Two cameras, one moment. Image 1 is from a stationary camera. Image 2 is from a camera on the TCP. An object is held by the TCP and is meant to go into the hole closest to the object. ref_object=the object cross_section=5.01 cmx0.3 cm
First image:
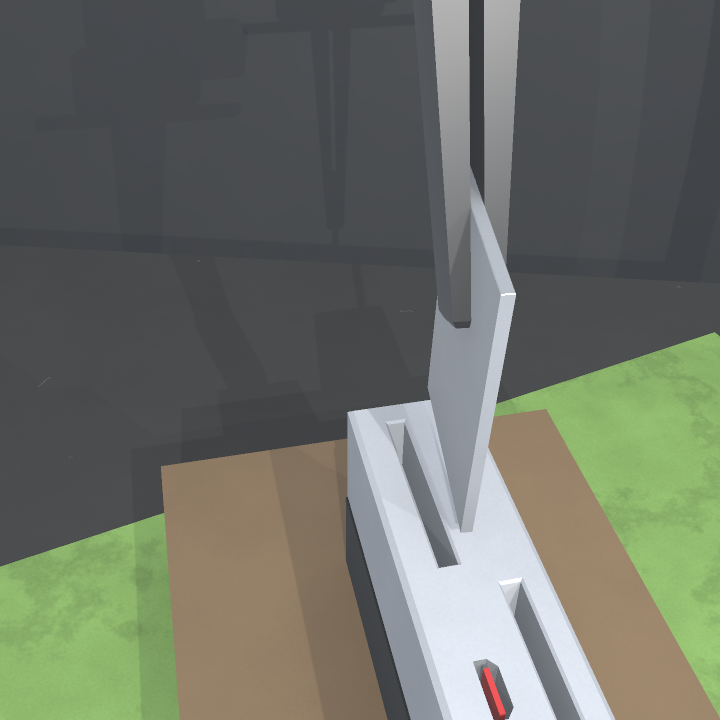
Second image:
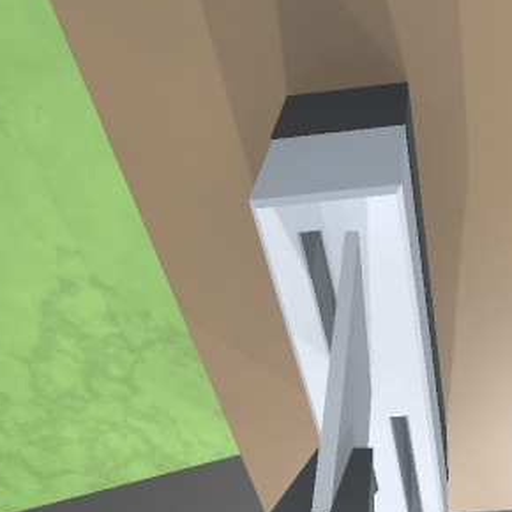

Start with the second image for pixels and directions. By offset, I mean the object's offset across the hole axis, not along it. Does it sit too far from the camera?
No.
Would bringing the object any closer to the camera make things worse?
Yes
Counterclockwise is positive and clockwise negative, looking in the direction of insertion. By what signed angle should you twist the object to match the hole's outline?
+6°
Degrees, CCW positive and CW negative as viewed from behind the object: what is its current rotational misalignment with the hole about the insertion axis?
-6°
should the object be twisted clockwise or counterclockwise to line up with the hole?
counterclockwise
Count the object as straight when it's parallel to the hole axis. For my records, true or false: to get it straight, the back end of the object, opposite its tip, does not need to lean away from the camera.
True
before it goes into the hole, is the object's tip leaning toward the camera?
yes
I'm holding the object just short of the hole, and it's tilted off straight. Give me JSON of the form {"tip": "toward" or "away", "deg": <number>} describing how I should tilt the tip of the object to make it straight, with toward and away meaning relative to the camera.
{"tip": "away", "deg": 5}
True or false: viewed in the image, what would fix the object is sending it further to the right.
False
